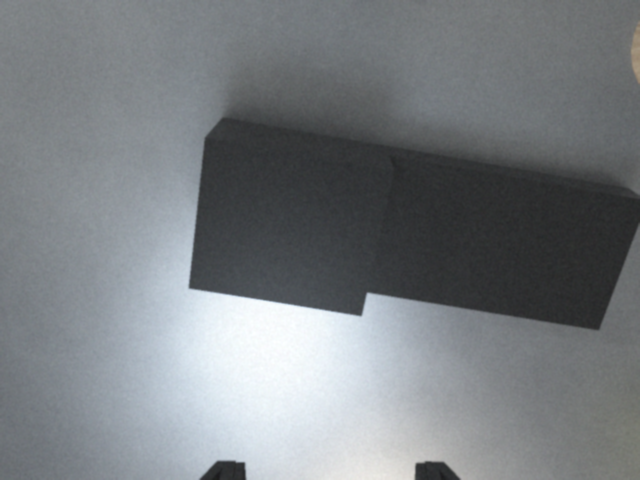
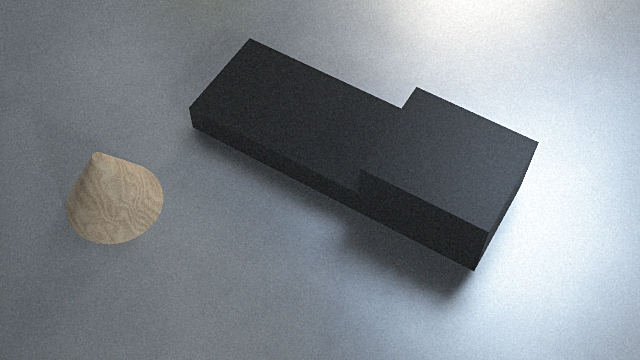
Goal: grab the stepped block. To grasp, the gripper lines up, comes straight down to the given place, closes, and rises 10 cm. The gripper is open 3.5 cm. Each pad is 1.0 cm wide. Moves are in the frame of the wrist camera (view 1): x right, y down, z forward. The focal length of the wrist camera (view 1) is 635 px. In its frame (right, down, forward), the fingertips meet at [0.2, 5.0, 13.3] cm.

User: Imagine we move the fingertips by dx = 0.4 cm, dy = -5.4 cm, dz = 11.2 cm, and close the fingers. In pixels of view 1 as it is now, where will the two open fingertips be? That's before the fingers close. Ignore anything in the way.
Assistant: [291, 230] and [381, 230]

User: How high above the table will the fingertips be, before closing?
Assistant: 1.7 cm

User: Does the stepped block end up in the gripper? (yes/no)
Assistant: no
